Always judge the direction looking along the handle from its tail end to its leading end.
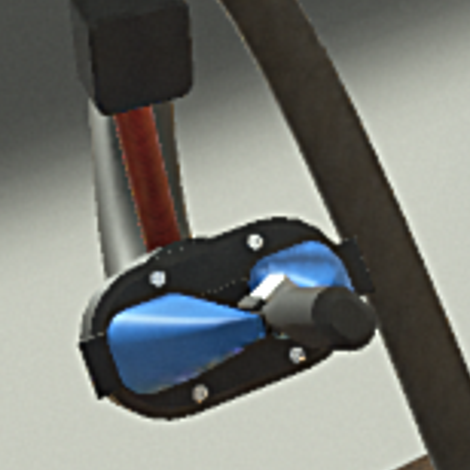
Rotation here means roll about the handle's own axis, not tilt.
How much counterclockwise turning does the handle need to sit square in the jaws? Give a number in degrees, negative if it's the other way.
+26.9

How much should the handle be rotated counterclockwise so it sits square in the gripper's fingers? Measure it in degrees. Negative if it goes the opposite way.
+26.9
